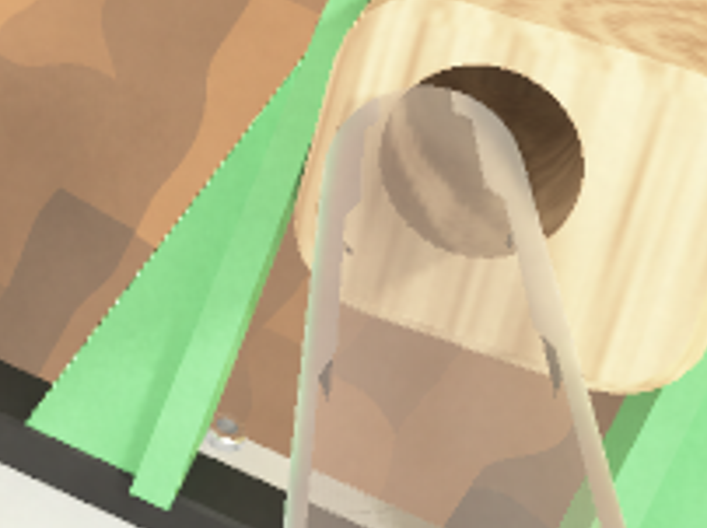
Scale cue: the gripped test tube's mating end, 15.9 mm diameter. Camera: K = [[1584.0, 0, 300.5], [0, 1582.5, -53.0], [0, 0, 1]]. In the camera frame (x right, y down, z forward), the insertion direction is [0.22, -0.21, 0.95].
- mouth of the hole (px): [480, 162]
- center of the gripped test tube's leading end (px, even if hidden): [422, 179]
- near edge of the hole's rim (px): [514, 71]
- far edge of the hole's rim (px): [448, 250]
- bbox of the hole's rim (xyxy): [380, 64, 583, 258]
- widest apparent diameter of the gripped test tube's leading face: 181 px
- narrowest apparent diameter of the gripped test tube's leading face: 172 px
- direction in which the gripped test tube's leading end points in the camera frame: [0.05, -0.18, 0.98]
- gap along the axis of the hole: 4 mm
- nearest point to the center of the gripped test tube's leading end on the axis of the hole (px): [475, 179]
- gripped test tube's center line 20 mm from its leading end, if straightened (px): [379, 285]
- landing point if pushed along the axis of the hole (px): [429, 163]
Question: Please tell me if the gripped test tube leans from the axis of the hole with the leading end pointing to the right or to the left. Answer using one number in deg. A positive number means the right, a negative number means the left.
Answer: -9
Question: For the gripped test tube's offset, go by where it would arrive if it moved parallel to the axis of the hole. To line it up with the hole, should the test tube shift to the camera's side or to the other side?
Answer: the camera's side
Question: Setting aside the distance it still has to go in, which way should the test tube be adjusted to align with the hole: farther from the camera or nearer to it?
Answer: Nearer
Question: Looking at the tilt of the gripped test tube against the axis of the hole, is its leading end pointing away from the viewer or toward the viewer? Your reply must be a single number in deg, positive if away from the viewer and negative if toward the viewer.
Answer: +5
